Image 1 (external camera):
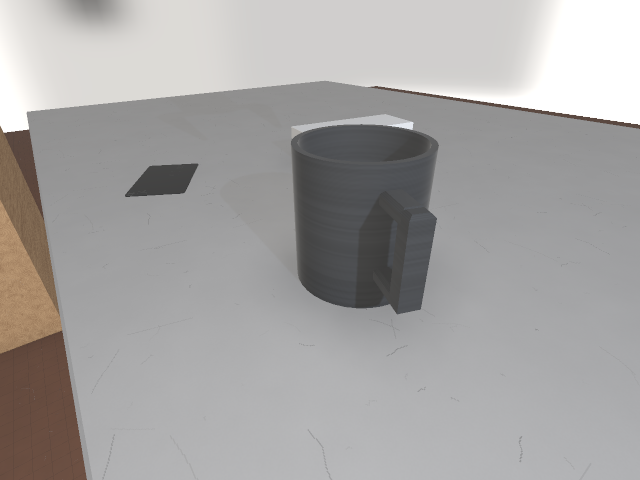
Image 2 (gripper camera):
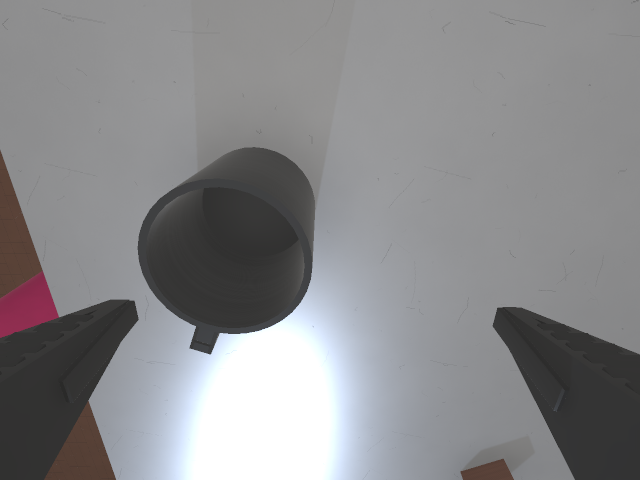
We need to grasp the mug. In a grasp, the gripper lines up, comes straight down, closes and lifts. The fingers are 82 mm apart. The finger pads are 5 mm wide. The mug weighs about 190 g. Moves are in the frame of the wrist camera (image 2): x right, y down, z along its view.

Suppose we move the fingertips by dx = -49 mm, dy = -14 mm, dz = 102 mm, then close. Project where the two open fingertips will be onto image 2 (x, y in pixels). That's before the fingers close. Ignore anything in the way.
(147, 244) and (303, 247)

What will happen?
A finger hits the mug on the way in.

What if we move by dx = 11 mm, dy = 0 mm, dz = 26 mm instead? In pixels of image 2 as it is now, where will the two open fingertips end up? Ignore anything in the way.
(218, 292) and (486, 297)
